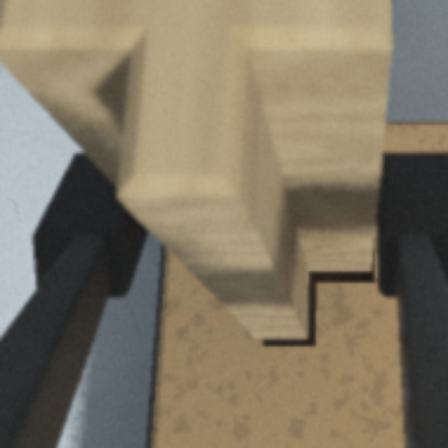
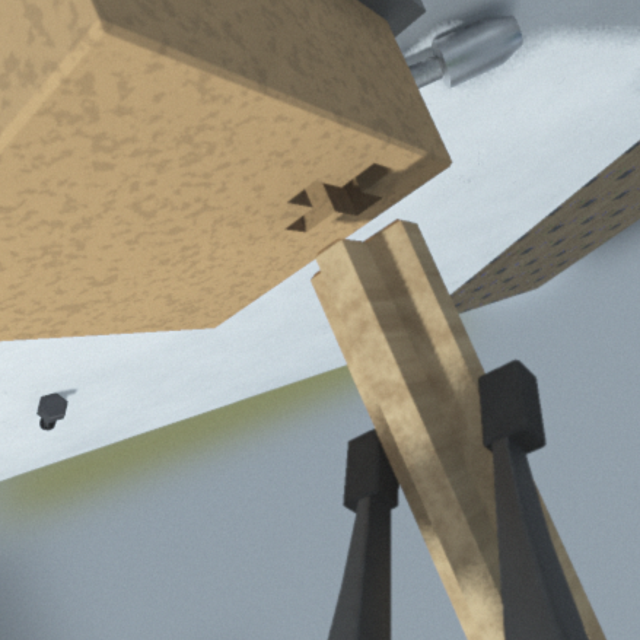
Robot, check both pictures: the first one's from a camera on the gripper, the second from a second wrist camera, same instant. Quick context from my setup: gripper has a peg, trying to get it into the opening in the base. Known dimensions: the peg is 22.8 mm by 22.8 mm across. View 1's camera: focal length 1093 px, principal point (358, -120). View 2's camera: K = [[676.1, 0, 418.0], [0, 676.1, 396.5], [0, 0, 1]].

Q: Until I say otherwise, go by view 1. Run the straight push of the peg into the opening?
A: Yes. It's lined up and straight, so push it straight in.
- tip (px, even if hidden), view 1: (284, 245)
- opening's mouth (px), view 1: (291, 256)
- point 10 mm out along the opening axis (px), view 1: (287, 244)
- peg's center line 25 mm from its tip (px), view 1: (271, 210)
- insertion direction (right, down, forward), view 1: [0.00, 0.46, 0.89]
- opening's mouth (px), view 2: (338, 199)
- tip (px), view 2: (360, 247)
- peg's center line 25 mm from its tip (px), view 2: (413, 366)
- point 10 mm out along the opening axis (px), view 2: (358, 246)
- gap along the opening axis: 11 mm
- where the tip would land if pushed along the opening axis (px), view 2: (338, 198)
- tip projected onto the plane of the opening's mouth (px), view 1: (289, 257)
